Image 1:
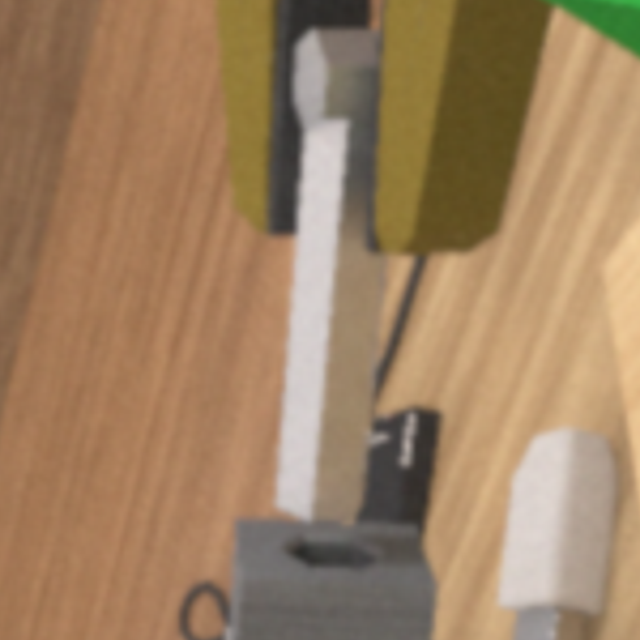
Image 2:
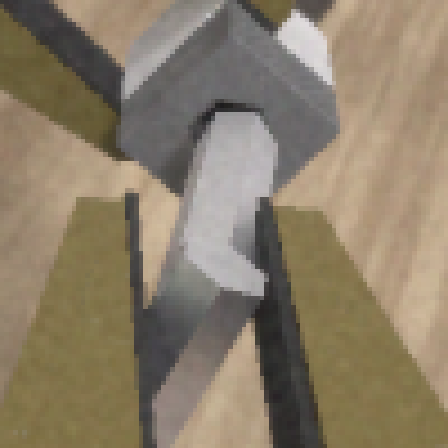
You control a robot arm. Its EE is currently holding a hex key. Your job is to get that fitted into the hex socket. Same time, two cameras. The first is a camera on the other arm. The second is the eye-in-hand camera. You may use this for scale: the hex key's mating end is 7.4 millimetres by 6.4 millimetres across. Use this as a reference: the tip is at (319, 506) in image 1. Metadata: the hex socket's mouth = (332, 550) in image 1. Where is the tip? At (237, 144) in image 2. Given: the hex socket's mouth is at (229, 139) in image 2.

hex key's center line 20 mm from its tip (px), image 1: (341, 268)
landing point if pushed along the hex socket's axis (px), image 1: (315, 551)
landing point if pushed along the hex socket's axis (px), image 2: (236, 126)

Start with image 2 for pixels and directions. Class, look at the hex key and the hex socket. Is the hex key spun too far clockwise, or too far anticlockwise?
anticlockwise

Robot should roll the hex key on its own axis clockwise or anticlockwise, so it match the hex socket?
clockwise

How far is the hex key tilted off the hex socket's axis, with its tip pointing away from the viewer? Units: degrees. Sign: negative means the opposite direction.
5

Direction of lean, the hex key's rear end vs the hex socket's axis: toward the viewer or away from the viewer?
toward

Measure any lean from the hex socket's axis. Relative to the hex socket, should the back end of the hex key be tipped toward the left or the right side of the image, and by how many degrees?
Toward the right side, 5 degrees
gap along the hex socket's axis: 4 mm

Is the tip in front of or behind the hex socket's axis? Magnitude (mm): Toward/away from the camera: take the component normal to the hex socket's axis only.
in front, 1 mm
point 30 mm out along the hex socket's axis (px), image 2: (235, 305)
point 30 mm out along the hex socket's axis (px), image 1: (362, 178)
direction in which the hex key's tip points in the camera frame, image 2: [0.10, -0.28, 0.96]
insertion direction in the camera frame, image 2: [0.01, -0.36, 0.93]

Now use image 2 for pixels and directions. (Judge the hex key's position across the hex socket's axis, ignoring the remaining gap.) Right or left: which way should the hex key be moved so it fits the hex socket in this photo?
left

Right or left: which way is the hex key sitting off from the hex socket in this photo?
right

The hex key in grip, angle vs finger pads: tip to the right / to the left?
right

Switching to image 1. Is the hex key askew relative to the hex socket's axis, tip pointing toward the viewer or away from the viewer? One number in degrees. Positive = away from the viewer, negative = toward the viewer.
8

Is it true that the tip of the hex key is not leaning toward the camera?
Yes
